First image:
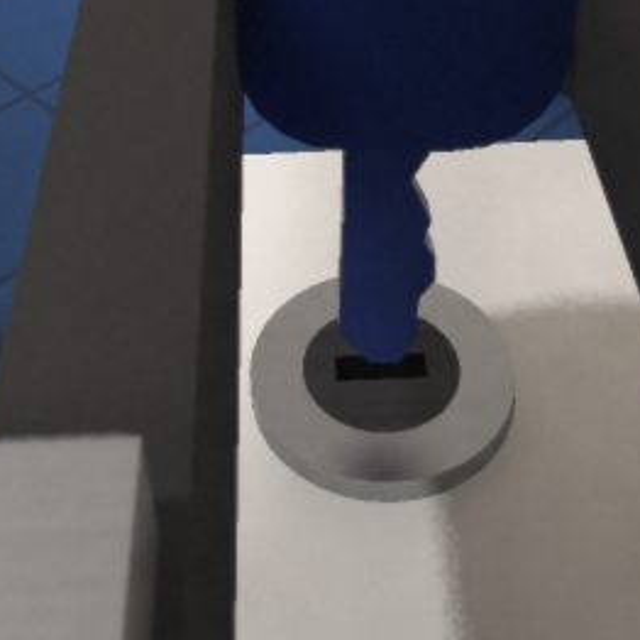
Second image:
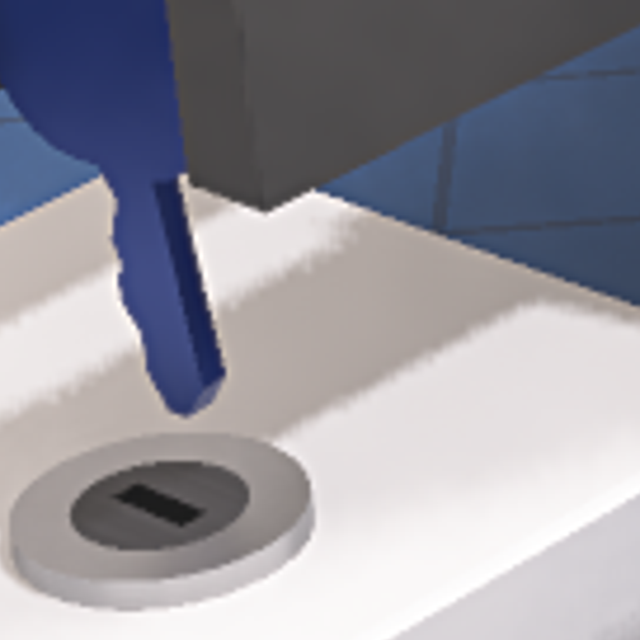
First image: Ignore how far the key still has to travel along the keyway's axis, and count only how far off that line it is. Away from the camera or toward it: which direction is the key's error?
Toward the camera.
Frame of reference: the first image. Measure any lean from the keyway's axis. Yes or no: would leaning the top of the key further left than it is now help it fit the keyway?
yes
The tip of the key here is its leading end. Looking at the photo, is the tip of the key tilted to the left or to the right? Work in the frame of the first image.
To the left.
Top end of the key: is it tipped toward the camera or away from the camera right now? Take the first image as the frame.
away
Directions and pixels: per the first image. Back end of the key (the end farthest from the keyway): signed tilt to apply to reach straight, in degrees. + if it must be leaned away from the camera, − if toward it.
-4°
